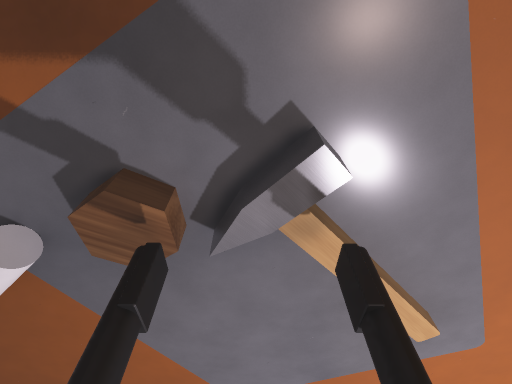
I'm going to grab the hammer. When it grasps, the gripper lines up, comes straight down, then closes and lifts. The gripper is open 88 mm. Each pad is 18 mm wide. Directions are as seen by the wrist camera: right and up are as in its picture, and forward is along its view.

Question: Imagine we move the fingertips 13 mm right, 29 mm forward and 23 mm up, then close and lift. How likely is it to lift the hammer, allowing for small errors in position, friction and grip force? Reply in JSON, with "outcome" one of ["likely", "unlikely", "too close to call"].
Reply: {"outcome": "too close to call"}

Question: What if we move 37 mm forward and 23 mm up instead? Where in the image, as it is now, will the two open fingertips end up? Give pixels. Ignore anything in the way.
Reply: (185, 206) and (319, 207)

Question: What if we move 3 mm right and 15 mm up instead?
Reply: (171, 228) and (344, 228)
